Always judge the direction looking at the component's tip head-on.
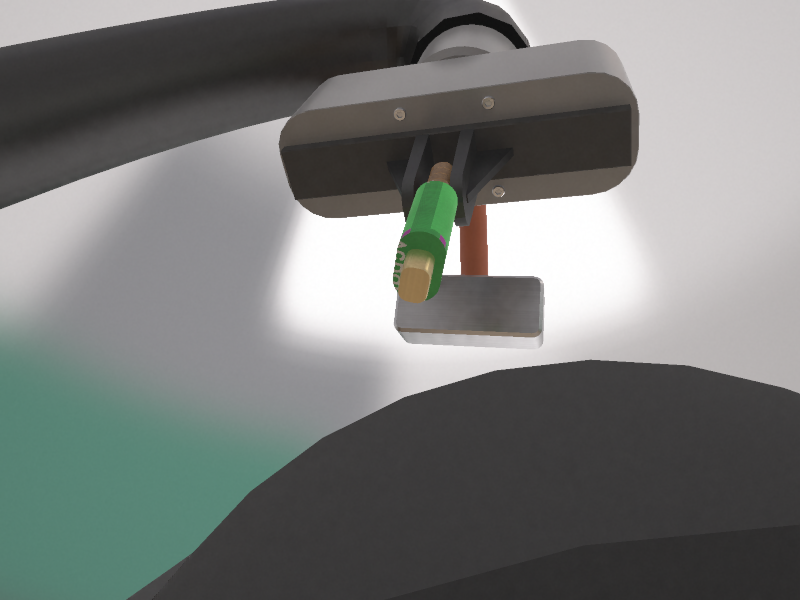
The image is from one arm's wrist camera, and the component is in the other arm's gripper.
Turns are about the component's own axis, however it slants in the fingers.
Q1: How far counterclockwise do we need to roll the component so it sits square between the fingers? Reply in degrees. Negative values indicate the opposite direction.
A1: 19
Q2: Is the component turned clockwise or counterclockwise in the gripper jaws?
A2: Clockwise
